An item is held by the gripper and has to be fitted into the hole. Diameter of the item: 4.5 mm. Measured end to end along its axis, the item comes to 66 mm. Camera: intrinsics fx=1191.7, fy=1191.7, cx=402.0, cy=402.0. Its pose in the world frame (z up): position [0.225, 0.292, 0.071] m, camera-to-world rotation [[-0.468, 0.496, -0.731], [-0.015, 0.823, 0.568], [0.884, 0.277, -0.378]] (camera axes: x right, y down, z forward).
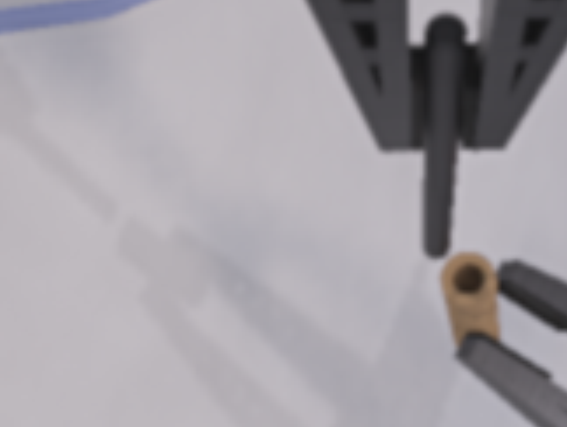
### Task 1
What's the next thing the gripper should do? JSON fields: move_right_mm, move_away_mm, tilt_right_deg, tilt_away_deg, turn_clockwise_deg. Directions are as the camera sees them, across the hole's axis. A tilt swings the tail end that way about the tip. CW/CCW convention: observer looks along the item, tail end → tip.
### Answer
{"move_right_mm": 4.0, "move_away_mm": -4.7, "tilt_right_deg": -5, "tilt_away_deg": 1, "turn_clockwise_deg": 0}
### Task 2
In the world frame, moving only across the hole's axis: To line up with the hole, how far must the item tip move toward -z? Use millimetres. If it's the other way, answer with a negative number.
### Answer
-5.6
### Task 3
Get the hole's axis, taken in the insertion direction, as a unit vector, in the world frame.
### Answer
[-0.66, 0.72, -0.22]
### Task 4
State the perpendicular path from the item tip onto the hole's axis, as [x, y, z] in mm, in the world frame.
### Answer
[0.6, 2.3, 5.6]
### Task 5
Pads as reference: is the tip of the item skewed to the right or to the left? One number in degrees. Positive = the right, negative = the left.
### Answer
0
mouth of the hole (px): [467, 277]
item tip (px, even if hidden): [436, 247]
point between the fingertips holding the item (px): [441, 129]
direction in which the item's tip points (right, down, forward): [0.01, 0.21, 0.98]
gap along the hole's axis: 3.5 mm
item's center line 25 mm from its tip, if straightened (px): [422, 186]
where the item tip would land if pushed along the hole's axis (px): [437, 254]
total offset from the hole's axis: 6.1 mm
